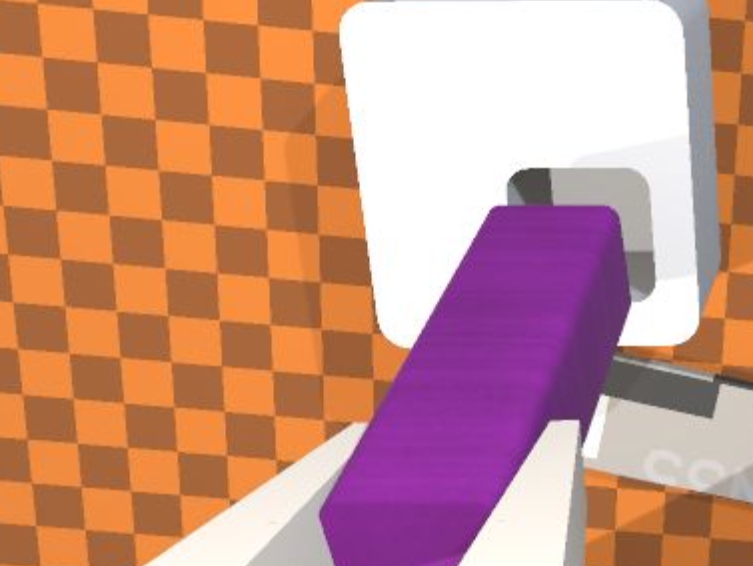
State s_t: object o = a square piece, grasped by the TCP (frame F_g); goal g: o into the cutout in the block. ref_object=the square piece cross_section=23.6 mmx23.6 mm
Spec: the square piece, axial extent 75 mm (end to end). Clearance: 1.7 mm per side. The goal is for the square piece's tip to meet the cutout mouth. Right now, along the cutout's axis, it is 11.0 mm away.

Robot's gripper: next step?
Swing the square piece's back end 14° toward the top of the picture, pivoting on its leading end. Shift the square piece 1.4 mm to the right. Then push it straight in.
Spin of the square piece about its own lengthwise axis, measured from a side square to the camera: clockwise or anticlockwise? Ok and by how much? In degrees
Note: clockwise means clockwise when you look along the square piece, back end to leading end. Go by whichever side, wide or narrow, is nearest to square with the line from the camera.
Anticlockwise, 27°
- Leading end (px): (561, 260)
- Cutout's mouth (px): (581, 236)
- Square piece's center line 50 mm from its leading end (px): (479, 443)
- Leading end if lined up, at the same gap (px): (568, 255)
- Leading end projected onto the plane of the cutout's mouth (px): (574, 242)
